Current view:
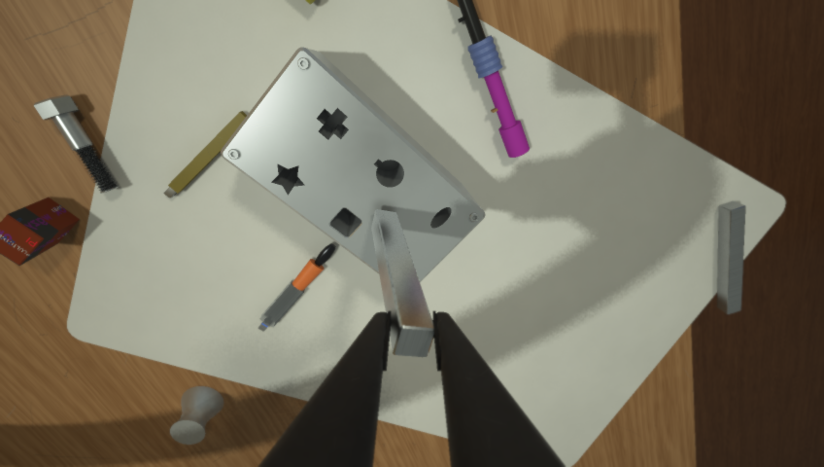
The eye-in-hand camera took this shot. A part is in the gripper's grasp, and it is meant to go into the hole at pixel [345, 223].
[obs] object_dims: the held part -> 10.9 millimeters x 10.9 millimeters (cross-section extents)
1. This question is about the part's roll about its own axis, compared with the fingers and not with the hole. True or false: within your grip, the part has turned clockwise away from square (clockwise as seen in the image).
True

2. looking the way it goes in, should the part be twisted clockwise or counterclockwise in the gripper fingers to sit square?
counterclockwise

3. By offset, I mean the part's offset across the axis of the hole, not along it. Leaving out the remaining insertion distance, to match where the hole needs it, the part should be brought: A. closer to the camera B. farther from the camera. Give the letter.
B

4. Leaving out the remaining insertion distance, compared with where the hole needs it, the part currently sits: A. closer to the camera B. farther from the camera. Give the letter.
A

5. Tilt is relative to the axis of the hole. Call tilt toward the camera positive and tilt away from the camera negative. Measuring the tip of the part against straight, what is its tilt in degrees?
+3°

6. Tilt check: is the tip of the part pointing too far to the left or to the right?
left

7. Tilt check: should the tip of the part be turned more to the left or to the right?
right

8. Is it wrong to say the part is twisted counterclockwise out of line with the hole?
No

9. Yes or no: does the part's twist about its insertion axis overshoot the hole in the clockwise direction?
No

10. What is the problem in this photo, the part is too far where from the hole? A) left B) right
B

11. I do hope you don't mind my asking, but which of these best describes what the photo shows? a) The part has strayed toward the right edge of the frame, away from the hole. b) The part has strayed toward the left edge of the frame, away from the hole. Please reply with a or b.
a
